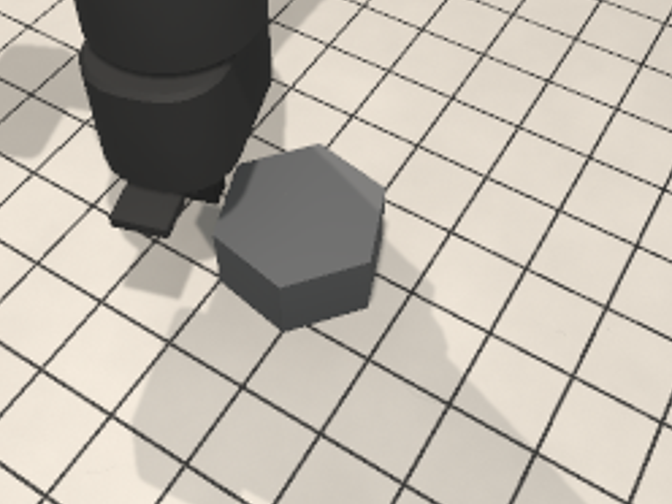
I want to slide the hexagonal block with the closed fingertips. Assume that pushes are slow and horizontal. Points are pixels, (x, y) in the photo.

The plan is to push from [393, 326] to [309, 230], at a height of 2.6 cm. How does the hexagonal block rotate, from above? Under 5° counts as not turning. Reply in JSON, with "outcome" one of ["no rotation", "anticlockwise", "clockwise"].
{"outcome": "no rotation"}
